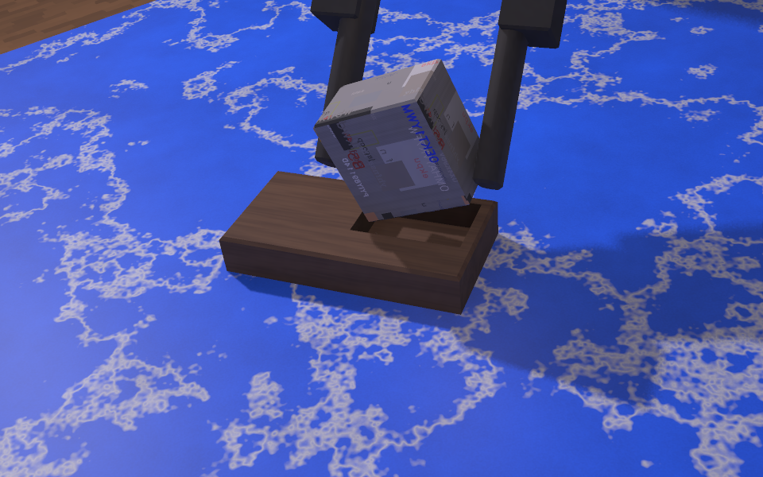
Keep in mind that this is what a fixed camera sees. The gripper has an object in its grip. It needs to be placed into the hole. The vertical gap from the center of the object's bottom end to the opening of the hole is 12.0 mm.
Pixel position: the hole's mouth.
(416, 217)

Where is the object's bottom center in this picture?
(429, 192)

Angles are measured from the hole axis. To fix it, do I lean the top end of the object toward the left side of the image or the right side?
Right side

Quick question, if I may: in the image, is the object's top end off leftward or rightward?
It is off 21° leftward.

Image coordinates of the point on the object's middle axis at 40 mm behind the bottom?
(385, 111)

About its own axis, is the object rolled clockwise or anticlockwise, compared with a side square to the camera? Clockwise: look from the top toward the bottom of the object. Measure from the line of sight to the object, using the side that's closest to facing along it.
Clockwise

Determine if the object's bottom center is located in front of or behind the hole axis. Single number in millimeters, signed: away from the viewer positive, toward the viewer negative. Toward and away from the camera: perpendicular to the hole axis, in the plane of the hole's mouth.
-0.2

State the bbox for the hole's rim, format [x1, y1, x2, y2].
[349, 190, 481, 247]

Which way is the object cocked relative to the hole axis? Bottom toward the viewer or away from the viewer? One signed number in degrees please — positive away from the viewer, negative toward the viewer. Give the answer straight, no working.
-3

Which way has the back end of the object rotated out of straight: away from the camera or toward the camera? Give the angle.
Away from the camera, 3°

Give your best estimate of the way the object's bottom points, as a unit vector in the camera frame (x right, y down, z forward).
[0.45, 0.75, 0.49]

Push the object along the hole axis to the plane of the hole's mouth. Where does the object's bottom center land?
(431, 216)

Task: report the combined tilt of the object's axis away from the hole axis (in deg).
21 deg
